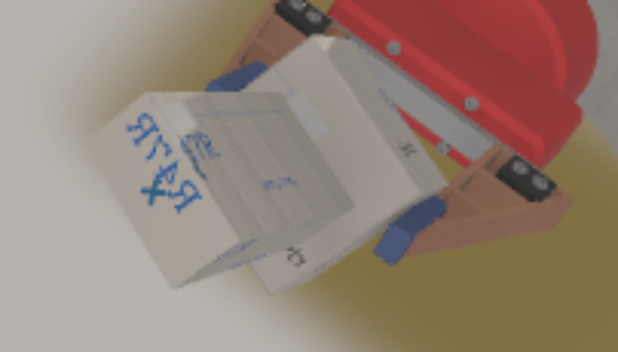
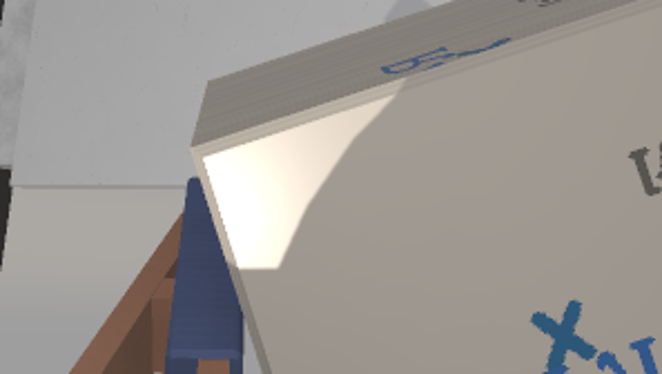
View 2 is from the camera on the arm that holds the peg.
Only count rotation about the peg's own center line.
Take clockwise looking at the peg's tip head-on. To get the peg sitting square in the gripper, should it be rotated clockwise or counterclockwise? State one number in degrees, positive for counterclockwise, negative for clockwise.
19
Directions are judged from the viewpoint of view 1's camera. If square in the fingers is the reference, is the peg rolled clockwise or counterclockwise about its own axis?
Clockwise
